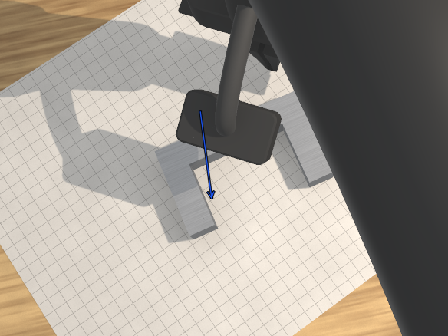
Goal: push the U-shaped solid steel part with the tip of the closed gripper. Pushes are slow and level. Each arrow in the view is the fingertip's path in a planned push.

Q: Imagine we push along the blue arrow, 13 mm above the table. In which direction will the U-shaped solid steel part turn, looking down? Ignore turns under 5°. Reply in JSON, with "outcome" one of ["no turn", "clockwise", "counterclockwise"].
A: {"outcome": "counterclockwise"}
